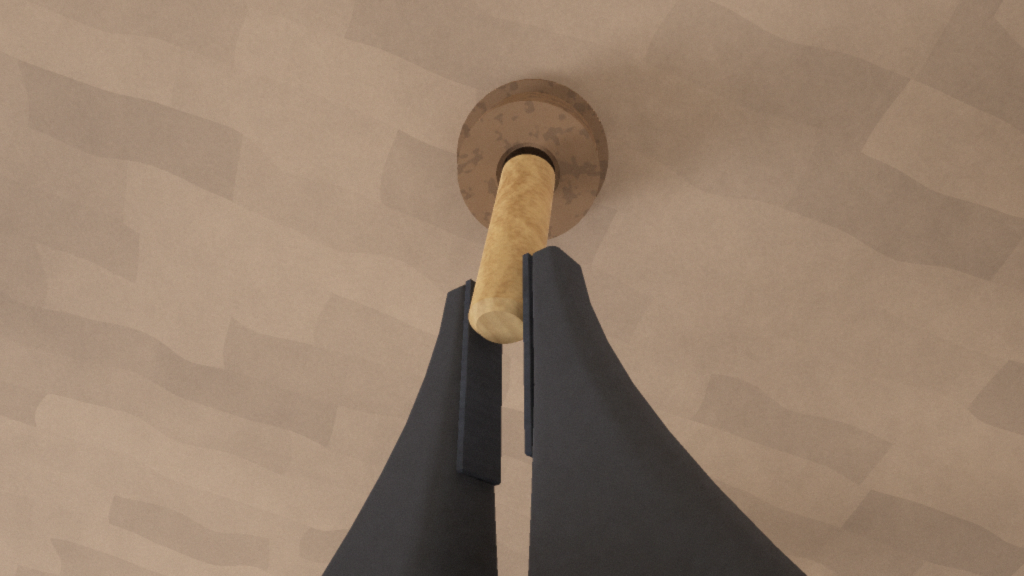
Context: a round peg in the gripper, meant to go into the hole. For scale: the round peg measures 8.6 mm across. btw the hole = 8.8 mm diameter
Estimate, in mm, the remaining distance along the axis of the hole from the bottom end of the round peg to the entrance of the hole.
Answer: Unclear from nearly end-on: about 0 to 7 mm. A look from the side would help.
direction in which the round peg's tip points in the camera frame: [0.13, -0.71, 0.69]
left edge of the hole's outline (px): (501, 174)
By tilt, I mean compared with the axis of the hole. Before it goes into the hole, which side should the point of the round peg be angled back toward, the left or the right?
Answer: It should be angled back toward the left.
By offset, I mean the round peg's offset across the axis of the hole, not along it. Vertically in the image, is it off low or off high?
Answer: High
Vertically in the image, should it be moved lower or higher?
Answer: Lower
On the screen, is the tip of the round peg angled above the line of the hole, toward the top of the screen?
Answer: Yes
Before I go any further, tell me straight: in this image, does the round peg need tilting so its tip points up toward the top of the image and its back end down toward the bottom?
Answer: No
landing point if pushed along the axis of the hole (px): (529, 171)
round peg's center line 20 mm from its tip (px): (513, 257)
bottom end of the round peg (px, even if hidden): (529, 172)
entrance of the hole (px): (528, 174)
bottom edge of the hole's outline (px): (527, 201)
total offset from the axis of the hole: 0.7 mm
